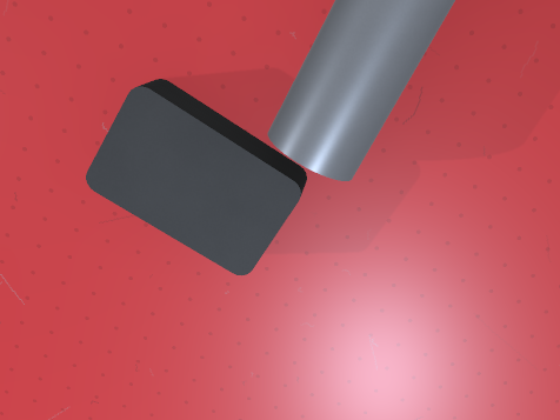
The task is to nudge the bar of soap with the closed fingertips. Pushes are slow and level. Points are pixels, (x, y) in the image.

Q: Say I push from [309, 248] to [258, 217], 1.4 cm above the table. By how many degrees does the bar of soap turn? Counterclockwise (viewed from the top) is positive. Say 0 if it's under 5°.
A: 0
